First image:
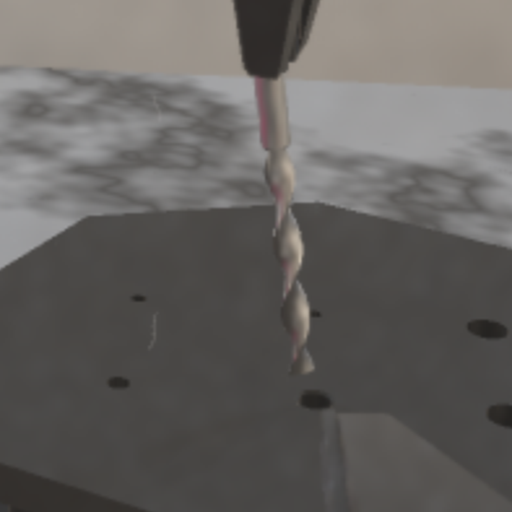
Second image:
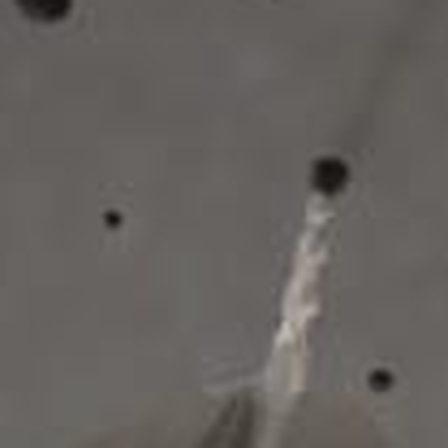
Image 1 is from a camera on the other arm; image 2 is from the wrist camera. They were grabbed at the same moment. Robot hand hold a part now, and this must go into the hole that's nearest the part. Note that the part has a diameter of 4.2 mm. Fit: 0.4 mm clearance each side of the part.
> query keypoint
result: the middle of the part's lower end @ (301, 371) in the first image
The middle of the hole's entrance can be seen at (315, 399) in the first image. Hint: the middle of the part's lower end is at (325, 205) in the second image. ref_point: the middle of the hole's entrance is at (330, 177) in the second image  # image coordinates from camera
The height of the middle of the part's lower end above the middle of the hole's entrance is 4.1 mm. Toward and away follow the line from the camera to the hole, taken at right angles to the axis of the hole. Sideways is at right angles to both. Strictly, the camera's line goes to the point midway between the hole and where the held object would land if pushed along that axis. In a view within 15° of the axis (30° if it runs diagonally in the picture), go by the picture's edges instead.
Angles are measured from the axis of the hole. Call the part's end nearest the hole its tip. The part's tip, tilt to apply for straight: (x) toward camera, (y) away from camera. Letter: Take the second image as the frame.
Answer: y

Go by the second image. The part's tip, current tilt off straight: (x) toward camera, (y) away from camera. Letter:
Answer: x

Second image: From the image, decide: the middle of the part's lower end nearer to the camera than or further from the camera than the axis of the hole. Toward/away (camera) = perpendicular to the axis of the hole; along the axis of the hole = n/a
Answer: further
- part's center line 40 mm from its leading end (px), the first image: (271, 104)
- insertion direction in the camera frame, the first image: [-0.10, 0.89, 0.44]
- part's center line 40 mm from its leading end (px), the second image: (283, 387)
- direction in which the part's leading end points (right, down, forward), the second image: [-0.03, -0.53, 0.85]
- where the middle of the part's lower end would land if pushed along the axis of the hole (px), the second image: (328, 197)
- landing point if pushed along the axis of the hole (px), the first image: (298, 395)

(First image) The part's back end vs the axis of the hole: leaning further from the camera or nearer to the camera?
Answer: further

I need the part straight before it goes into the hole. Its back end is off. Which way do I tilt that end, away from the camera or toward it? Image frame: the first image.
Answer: Toward the camera.

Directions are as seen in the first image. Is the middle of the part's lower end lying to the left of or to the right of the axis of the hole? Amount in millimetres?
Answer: left, 2.5 mm

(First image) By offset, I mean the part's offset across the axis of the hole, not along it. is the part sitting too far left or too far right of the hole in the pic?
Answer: too far left
